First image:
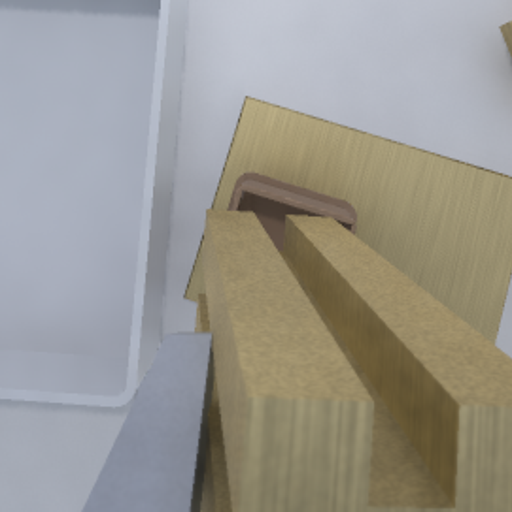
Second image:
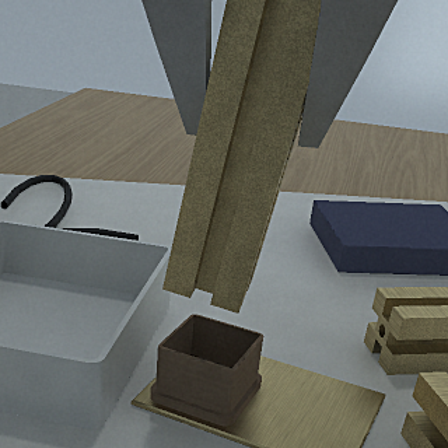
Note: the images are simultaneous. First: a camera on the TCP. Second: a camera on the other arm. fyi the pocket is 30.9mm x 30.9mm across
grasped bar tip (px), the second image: (209, 284)
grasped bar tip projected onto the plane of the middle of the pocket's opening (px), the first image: (267, 259)
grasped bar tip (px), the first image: (264, 279)
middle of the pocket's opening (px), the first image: (280, 264)
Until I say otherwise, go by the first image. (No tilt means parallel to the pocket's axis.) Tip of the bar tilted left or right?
Left
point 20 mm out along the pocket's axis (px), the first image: (279, 280)
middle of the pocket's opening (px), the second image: (211, 340)
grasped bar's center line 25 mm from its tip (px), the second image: (224, 225)
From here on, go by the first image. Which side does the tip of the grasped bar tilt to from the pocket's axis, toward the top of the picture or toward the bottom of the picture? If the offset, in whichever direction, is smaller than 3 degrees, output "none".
none
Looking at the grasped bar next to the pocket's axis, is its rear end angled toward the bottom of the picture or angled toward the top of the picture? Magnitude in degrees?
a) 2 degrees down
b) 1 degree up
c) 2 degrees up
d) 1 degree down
a
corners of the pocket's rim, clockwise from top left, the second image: (160, 345), (194, 314), (260, 334), (231, 368)
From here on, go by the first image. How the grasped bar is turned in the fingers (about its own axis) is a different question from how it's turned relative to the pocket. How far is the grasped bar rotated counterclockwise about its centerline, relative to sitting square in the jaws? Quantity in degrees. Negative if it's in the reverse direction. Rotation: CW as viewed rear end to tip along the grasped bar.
-5
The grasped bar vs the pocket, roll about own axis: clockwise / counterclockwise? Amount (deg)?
12 degrees counterclockwise
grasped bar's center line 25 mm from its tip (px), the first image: (278, 310)
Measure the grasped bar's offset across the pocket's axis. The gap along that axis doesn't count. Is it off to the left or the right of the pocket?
left
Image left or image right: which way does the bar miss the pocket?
Image left
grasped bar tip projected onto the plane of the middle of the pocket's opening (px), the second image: (203, 337)
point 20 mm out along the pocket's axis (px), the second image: (216, 296)
